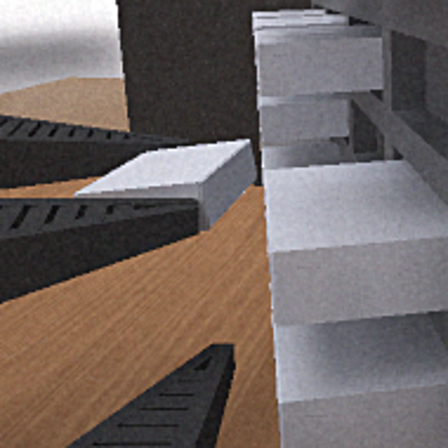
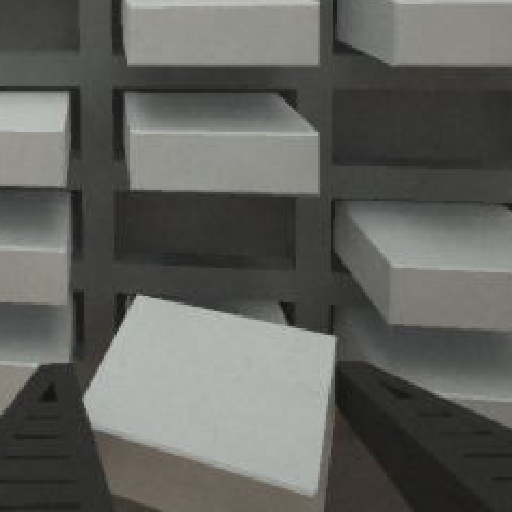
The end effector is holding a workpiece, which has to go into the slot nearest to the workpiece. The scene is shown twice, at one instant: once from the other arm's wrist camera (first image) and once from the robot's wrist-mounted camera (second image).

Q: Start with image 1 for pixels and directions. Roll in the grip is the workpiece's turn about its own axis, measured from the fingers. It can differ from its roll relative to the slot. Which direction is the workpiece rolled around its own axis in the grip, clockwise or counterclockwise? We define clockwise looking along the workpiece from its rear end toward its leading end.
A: counterclockwise
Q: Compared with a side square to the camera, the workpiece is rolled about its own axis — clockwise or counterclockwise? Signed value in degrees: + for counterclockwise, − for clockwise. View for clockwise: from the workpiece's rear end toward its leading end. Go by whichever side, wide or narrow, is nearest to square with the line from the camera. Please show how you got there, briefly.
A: Across its leading end, its midline runs from (228, 159) to (236, 199)
Square to the camera, that would run from (230, 158) to (234, 201)
So it's rolled about 18° clockwise
=> -18
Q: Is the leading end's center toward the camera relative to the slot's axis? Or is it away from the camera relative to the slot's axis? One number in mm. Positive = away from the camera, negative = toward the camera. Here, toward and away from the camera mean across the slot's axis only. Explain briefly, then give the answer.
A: Image 1: leading end at (232, 179), slot at (366, 145)
Image 2: leading end at (232, 341), slot at (203, 230)
Let g be the gap along the axis, d the offset away from image 1's camera, and s the offset downward in image 1
s ≈ 5.1 mm
In image 1 it looks 28.7 mm out along the axis: 0.98 g + 0.19 d = 28.7
In image 2 it looks -1.3 mm across the axis (right is positive): -1.0 d + 0.02 s = -1.3
Solving: g = 29.0 mm, d = 1.4 mm
=> +1.4
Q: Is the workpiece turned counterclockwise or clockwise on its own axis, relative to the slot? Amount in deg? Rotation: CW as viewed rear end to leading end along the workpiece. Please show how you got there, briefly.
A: Across its leading end, its midline runs from (228, 159) to (236, 199)
Matched to the slot, that would run from (228, 160) to (236, 199)
So it's rolled about 2° counterclockwise
=> counterclockwise, 2°
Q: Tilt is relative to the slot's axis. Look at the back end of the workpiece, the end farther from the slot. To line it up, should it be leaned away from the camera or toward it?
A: Toward it
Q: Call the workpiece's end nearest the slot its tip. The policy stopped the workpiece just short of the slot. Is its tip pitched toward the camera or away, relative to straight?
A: Its tip is pitched toward the camera.
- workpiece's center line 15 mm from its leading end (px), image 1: (169, 186)
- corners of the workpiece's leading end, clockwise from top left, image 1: (200, 183), (250, 141), (257, 177), (210, 227)
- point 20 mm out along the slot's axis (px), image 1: (273, 152)
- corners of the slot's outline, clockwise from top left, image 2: (114, 191), (296, 196), (295, 271), (115, 262)
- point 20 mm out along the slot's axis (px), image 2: (220, 279)
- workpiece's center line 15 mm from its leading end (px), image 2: (210, 410)
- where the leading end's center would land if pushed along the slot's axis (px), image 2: (205, 258)
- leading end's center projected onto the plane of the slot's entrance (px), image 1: (367, 169)
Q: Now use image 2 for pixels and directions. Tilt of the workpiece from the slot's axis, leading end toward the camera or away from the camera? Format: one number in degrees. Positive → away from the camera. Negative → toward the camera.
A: -2
